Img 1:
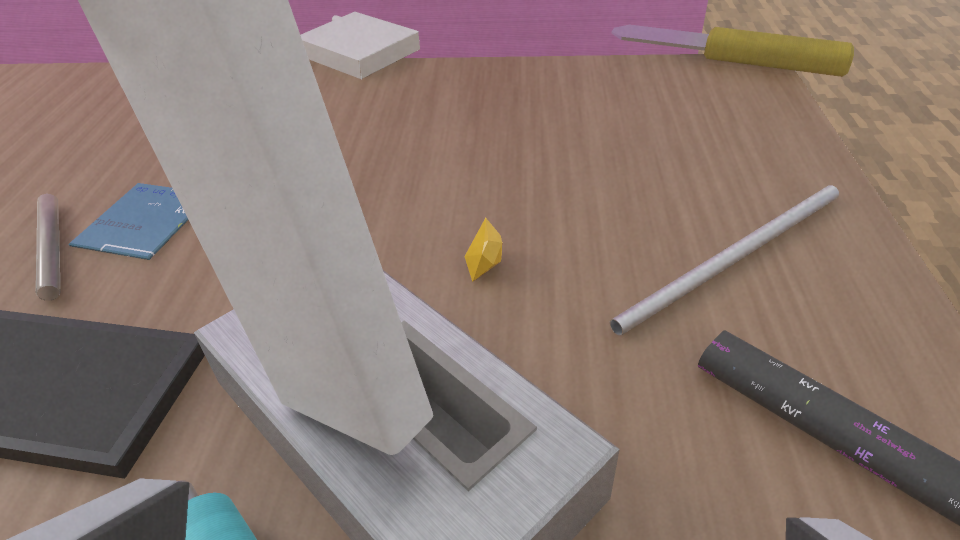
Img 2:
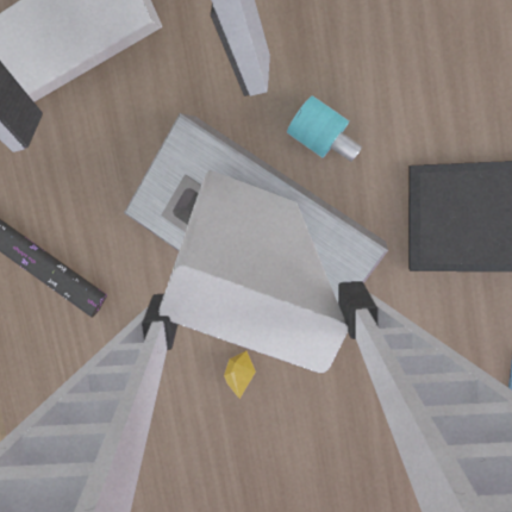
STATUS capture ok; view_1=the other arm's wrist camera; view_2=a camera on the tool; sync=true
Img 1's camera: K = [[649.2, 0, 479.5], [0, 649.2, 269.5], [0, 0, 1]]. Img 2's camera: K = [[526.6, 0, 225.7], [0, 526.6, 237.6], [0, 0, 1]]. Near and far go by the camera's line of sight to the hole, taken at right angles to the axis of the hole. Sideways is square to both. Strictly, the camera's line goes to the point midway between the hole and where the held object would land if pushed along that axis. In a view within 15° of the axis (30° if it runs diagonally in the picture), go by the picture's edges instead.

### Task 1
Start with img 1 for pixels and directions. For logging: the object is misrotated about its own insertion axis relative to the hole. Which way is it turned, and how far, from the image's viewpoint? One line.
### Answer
counterclockwise 10.5 degrees

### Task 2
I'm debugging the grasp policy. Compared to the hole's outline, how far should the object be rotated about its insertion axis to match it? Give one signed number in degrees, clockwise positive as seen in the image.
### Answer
10.5°
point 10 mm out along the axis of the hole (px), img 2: (211, 228)
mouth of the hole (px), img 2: (217, 225)

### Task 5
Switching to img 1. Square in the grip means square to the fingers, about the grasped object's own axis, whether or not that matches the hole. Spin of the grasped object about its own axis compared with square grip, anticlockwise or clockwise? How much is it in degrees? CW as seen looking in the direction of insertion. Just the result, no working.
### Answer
25.2° clockwise
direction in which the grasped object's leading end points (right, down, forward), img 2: [0.03, -0.31, 0.95]
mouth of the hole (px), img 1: (432, 394)
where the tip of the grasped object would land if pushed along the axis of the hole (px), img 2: (250, 199)
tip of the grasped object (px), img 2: (247, 201)
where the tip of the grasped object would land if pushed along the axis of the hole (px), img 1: (357, 423)
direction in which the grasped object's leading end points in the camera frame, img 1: [0.22, 0.84, 0.50]
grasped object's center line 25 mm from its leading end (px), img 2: (248, 215)

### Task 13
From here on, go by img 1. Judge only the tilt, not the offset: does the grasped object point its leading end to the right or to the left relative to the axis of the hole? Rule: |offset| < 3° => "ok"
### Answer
right
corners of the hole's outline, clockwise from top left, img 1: (357, 364), (402, 333), (515, 426), (468, 467)
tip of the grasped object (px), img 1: (353, 407)
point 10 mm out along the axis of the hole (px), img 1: (428, 371)

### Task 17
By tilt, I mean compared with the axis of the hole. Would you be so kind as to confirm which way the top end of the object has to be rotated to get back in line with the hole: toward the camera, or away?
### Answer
Toward

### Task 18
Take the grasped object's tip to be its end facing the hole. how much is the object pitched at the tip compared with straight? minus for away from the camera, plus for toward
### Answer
+13.8°
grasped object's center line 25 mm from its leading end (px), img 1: (319, 330)

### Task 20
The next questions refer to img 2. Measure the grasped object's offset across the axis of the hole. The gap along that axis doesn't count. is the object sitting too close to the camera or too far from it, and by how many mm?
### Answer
too close to the camera, 20.9 mm

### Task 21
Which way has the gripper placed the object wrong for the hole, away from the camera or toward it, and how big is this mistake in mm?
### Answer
Toward the camera, 20.9 mm.
